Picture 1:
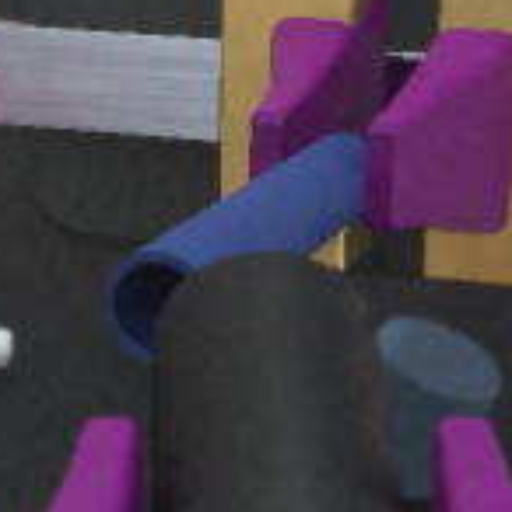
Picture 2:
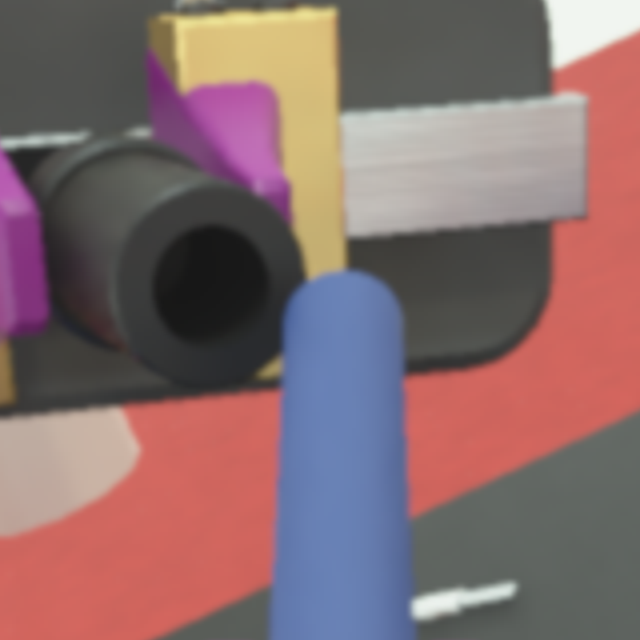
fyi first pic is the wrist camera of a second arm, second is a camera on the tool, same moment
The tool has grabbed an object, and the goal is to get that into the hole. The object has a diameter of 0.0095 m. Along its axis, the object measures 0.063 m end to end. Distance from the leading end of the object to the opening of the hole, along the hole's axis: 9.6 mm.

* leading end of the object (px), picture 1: [157, 307]
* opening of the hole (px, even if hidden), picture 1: [263, 344]
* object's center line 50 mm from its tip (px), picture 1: [314, 195]
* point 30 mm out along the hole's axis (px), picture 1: [248, 156]
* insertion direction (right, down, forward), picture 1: [0.05, 0.64, -0.76]
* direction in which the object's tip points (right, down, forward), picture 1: [-0.27, 0.36, -0.90]
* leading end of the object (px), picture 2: [343, 325]
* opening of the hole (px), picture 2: [211, 287]
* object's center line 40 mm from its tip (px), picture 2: [342, 613]
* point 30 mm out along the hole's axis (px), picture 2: [322, 343]
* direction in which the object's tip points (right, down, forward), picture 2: [0.01, -0.65, 0.76]
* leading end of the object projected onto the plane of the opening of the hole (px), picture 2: [307, 308]
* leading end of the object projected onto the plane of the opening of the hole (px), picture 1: [157, 375]

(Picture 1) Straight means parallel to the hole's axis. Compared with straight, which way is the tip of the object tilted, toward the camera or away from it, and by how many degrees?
Toward the camera, 19°

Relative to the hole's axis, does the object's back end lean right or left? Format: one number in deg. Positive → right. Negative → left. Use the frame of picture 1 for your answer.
18

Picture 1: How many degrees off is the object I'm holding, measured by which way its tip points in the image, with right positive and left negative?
-18°

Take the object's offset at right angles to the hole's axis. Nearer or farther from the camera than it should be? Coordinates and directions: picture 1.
farther

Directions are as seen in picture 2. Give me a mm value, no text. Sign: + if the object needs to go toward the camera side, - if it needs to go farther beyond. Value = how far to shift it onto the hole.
8.4

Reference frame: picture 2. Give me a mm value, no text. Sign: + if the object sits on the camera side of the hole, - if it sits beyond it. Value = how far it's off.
-8.4
